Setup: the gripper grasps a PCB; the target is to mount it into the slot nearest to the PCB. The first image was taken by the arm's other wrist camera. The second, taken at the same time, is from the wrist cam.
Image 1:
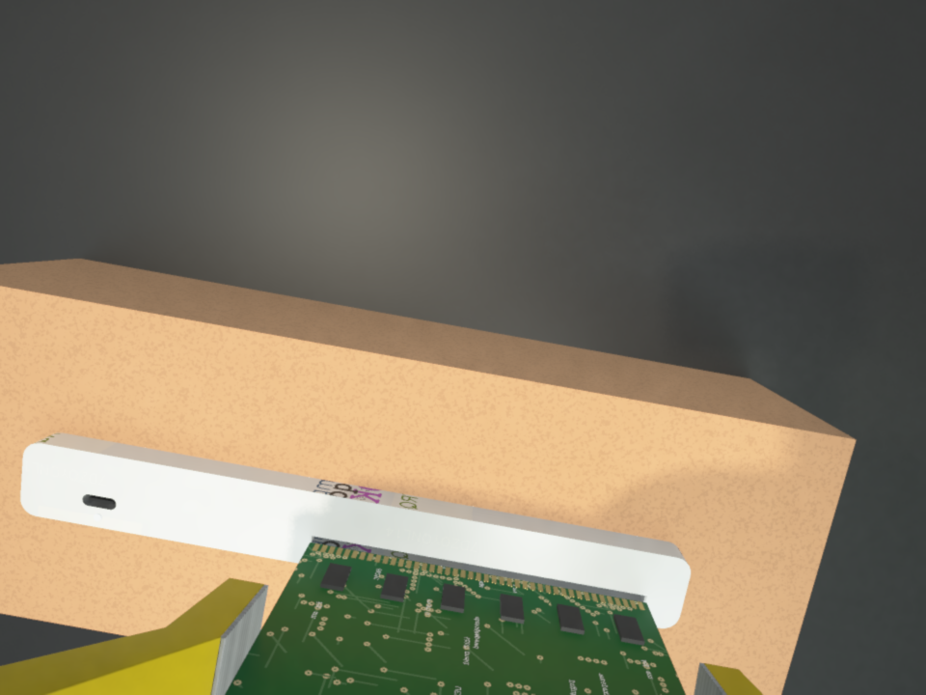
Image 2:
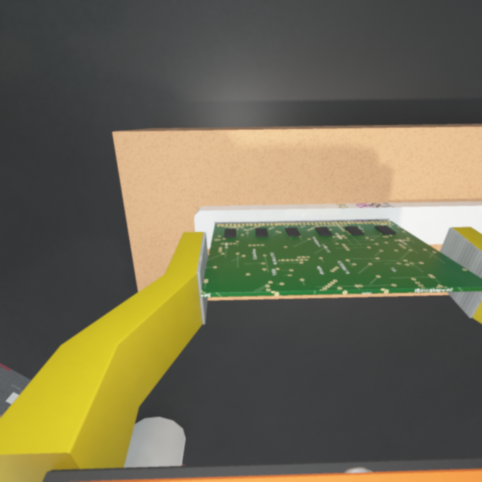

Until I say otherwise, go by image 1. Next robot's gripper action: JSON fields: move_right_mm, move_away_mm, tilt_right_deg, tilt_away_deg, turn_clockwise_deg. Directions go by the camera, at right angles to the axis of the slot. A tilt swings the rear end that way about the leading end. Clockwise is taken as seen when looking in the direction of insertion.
{"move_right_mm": 0.0, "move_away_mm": -0.1, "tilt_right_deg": 0, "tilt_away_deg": 0, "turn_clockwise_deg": 0}
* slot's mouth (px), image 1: (477, 570)
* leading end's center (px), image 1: (477, 574)
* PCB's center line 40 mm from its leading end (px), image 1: (475, 678)
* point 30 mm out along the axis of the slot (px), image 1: (476, 640)
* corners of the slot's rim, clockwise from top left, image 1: (318, 537), (639, 595), (637, 602), (317, 544)
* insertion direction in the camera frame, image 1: [0.03, -0.17, 0.98]
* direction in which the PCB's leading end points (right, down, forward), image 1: [0.03, -0.17, 0.98]
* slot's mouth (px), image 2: (302, 222)
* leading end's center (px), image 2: (303, 223)
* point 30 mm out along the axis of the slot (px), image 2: (317, 245)
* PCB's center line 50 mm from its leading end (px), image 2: (333, 269)
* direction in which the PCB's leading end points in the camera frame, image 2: [-0.02, -0.37, 0.93]
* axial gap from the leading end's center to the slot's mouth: 2 mm
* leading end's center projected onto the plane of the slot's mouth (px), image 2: (302, 222)
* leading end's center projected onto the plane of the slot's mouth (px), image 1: (477, 570)
